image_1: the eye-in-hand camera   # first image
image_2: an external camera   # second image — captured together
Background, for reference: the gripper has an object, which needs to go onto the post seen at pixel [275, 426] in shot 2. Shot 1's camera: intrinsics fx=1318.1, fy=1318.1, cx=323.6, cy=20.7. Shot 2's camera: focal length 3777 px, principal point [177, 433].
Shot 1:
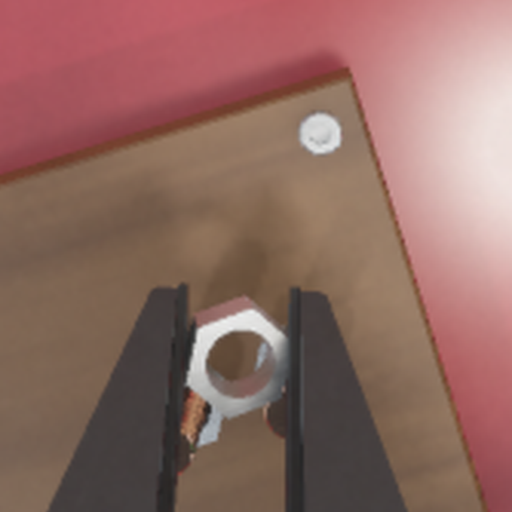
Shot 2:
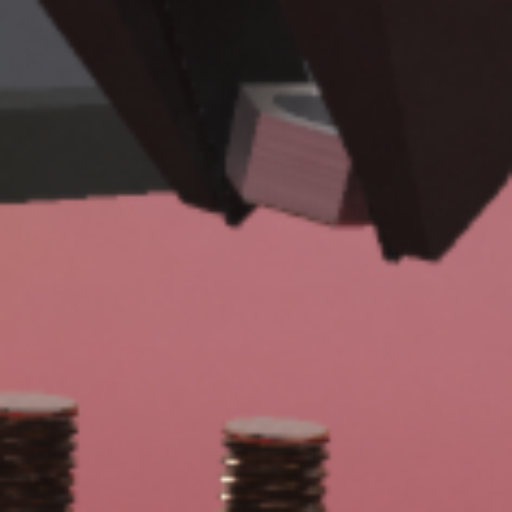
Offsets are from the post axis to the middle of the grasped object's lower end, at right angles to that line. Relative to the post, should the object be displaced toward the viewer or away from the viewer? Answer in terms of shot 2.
Toward the viewer

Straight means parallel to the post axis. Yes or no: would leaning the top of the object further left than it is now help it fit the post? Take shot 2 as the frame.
yes

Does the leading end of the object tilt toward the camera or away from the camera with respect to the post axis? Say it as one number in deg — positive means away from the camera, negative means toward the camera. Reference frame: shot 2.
8

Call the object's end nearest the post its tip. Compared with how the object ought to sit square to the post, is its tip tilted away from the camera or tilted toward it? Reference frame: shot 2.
Away from the camera
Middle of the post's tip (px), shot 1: [290, 414]
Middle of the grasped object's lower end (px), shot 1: [233, 347]
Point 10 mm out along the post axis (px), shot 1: [287, 448]
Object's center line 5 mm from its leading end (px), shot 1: [240, 363]
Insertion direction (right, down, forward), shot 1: [0.01, -0.05, 1.00]
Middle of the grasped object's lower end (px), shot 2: [313, 199]
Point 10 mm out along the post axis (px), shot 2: [285, 240]
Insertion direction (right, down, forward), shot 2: [-0.04, 0.98, 0.18]
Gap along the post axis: 10.8 mm
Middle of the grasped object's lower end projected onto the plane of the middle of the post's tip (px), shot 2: [303, 390]
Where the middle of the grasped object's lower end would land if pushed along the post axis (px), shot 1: [241, 318]

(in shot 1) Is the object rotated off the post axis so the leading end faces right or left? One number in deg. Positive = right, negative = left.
-13

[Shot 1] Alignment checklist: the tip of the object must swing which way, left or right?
right
